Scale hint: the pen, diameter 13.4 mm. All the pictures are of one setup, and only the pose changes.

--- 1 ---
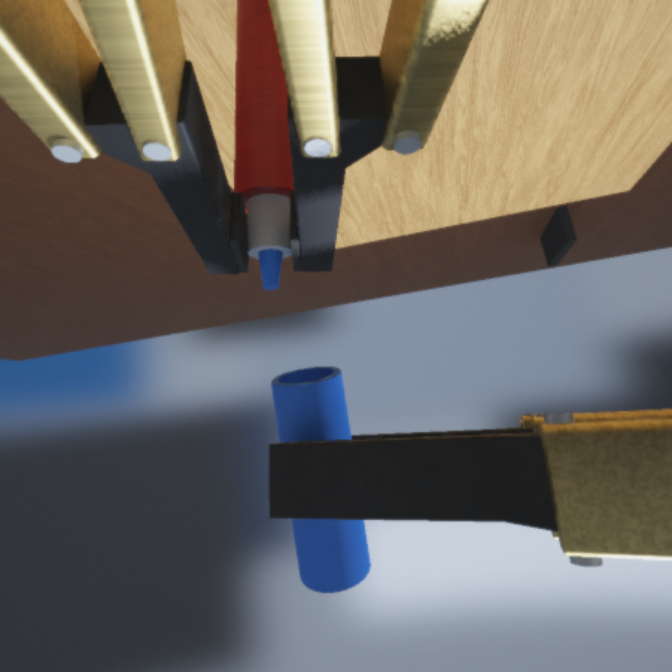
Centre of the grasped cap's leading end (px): (306, 375)
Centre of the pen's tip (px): (270, 287)

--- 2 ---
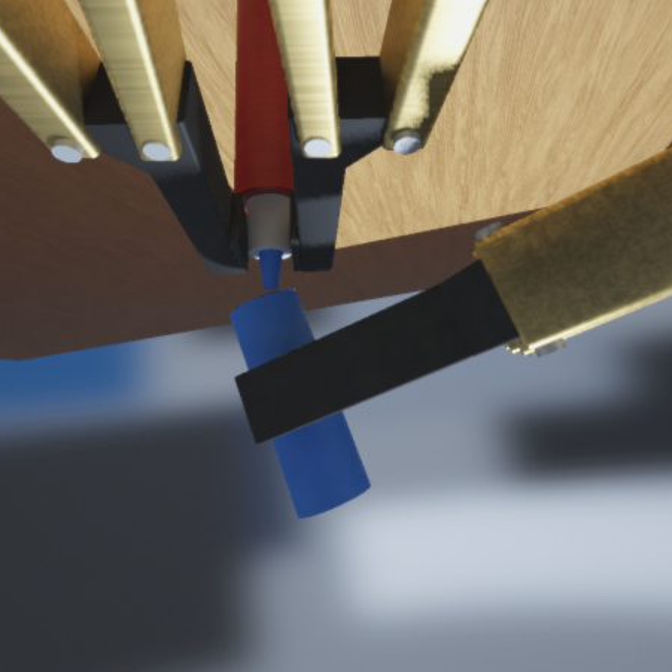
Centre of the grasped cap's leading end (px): (263, 303)
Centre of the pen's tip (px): (270, 287)

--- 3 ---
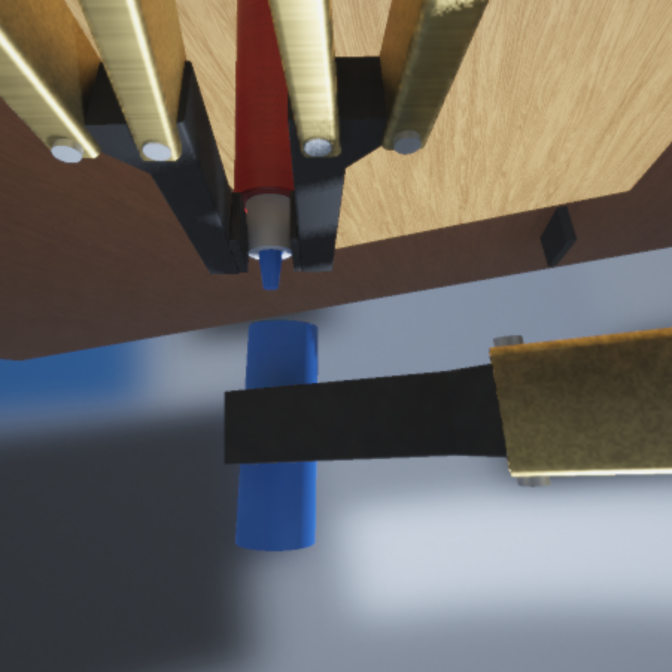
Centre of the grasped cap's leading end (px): (283, 326)
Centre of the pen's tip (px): (270, 287)

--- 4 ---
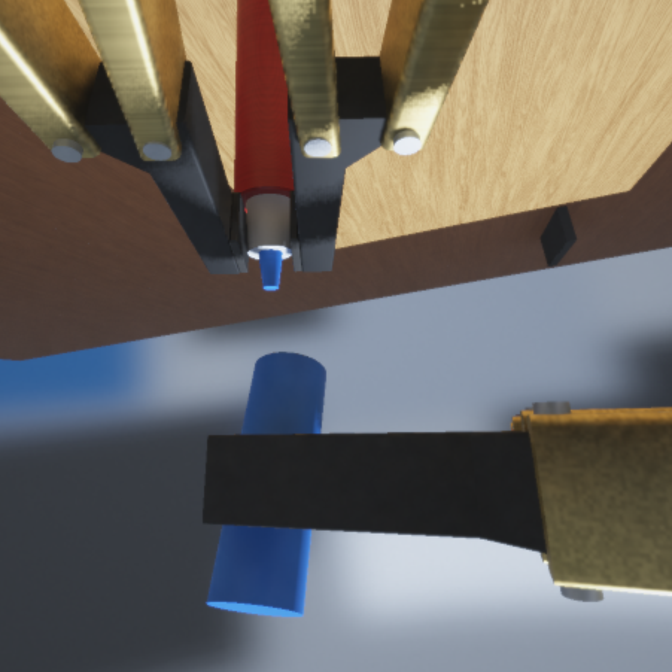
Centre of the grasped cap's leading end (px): (290, 369)
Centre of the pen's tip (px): (270, 287)

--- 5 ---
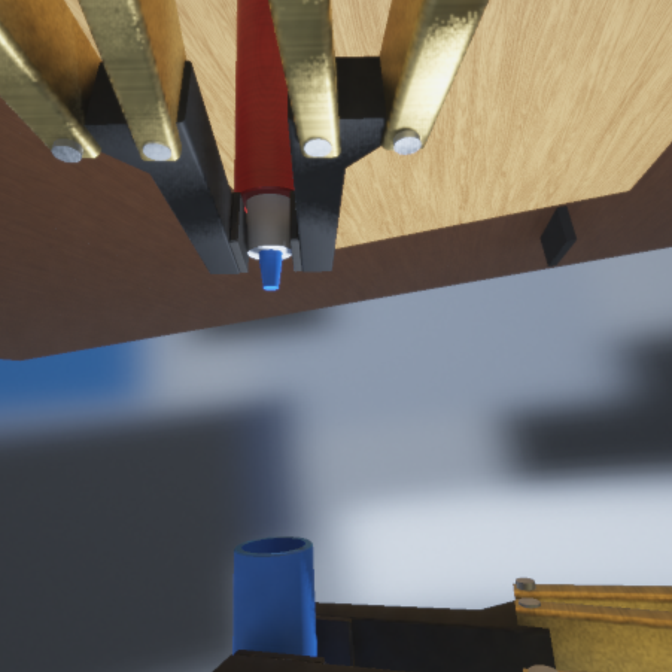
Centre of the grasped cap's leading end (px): (273, 545)
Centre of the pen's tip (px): (270, 287)

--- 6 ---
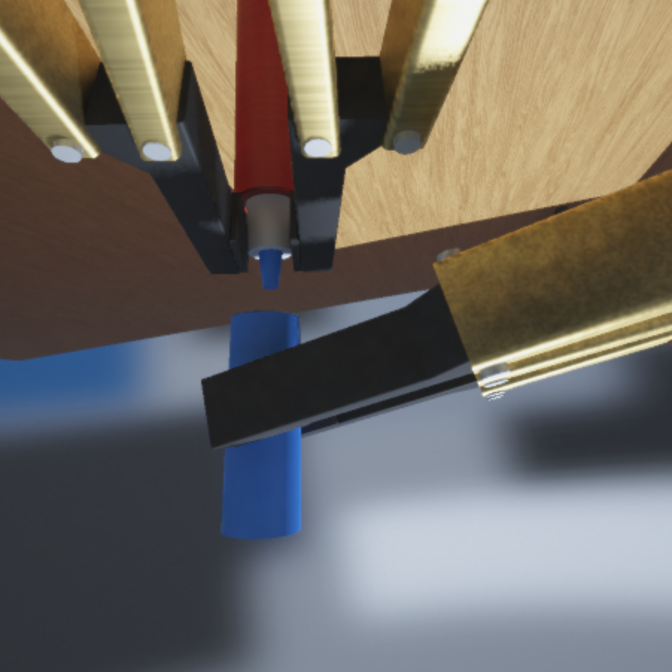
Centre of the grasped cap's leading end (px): (266, 317)
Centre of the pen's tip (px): (270, 287)

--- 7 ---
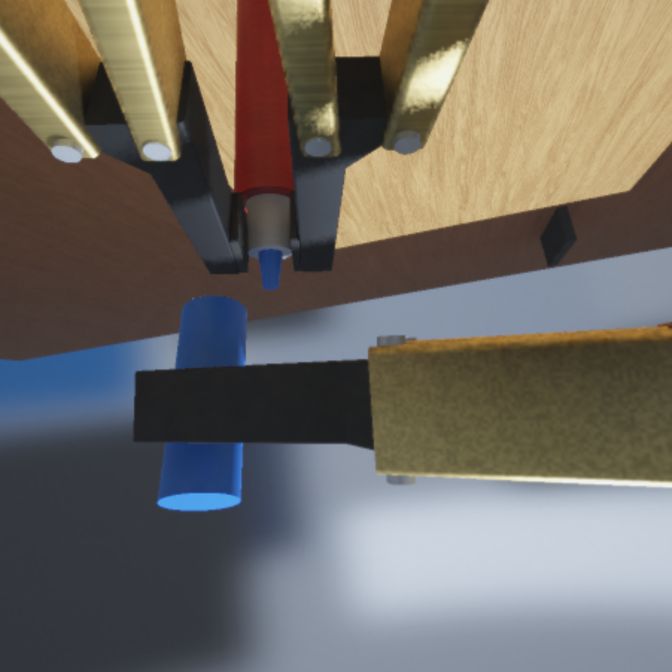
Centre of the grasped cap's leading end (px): (215, 312)
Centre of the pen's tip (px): (270, 287)

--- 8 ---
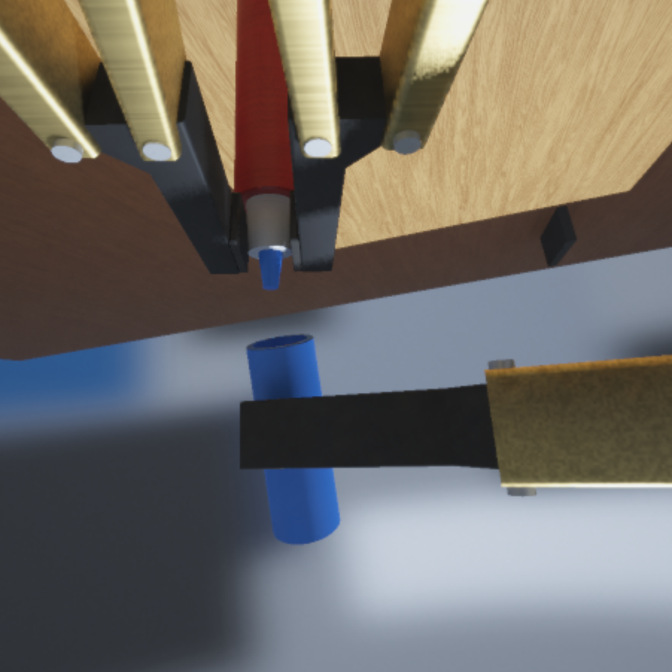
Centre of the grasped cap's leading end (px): (279, 341)
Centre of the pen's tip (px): (270, 287)
